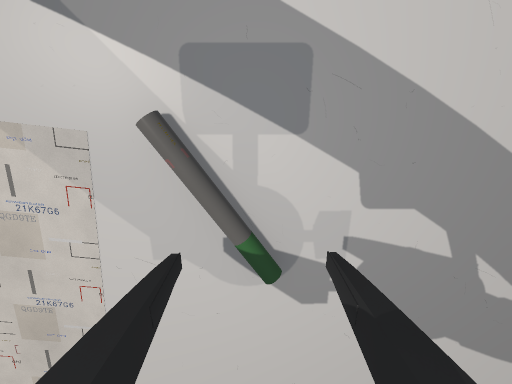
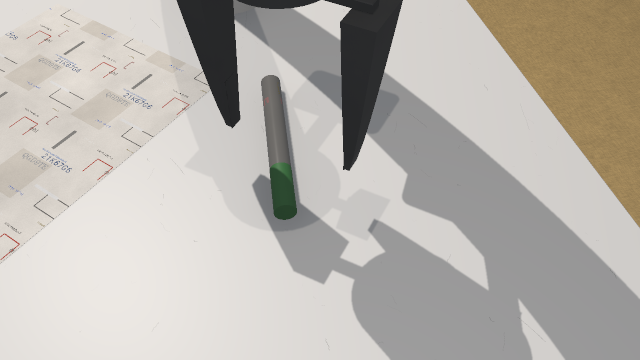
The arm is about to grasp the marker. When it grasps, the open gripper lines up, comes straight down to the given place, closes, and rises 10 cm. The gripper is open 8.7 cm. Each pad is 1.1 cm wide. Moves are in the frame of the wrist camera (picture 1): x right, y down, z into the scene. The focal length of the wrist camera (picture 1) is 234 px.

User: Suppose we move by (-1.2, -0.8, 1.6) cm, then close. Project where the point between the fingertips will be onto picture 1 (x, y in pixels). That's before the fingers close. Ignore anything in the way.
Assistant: (236, 241)

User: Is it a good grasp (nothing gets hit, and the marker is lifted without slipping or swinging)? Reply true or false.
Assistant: false
